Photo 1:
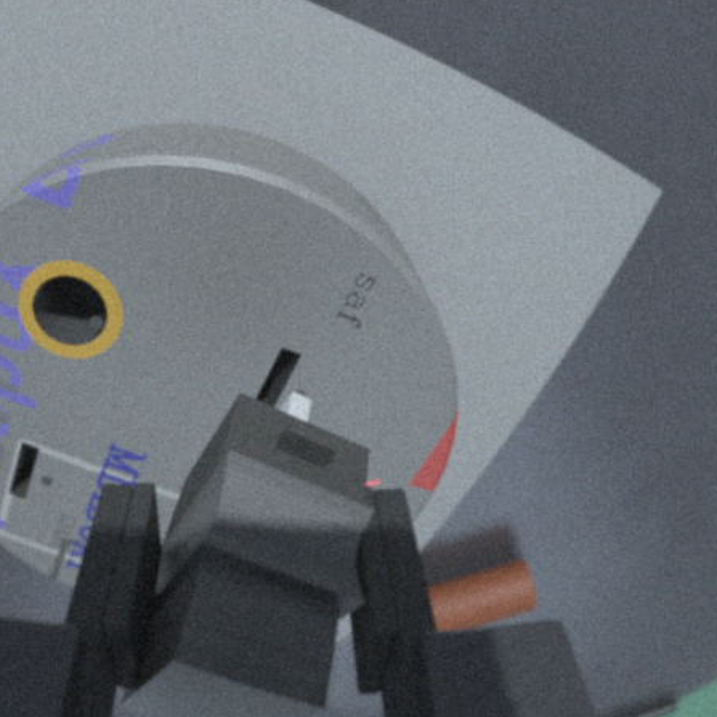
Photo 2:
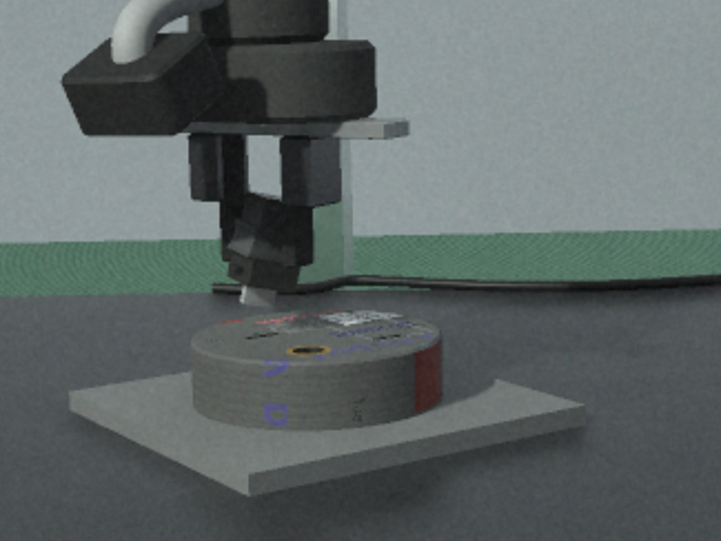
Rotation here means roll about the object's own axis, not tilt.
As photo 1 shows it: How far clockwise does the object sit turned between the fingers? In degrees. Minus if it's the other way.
23
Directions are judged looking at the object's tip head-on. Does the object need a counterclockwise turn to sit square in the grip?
No
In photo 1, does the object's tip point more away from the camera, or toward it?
Away
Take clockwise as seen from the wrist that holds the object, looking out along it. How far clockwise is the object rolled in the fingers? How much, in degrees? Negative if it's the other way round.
23
